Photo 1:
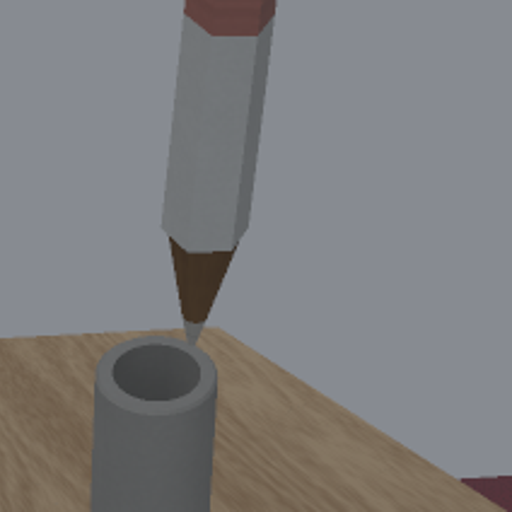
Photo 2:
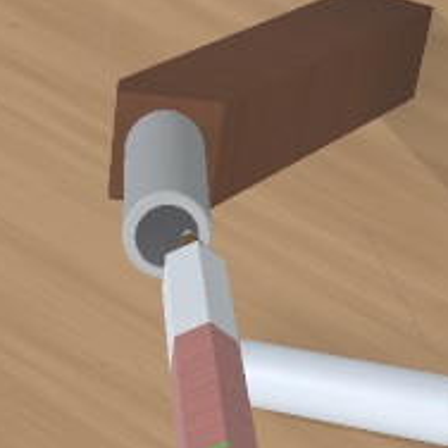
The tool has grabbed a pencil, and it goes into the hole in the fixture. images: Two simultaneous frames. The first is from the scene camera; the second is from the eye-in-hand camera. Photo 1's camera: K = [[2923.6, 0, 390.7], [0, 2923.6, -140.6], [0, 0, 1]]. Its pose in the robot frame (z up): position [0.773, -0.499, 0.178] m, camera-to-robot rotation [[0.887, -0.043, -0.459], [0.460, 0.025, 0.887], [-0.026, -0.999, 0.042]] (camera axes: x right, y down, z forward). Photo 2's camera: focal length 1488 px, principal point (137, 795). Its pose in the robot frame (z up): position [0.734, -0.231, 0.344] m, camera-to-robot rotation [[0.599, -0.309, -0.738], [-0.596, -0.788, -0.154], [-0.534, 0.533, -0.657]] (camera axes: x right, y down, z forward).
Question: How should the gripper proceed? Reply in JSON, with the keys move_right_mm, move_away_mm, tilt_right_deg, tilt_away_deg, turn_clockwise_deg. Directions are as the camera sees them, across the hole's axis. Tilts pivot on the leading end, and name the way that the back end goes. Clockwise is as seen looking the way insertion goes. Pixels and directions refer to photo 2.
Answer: {"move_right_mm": -3.4, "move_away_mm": 3.1, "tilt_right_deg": -2, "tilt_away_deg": 2, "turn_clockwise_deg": 0}
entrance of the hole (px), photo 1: (156, 372)
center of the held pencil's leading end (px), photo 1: (191, 343)
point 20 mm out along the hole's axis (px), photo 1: (163, 238)
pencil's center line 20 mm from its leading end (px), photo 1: (207, 208)
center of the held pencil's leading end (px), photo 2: (187, 233)
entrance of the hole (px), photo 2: (167, 237)
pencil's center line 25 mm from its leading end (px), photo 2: (195, 294)
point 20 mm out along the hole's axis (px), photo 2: (168, 289)
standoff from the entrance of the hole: 6.5 mm
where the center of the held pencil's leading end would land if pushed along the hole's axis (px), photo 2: (186, 217)
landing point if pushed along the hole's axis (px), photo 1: (189, 386)
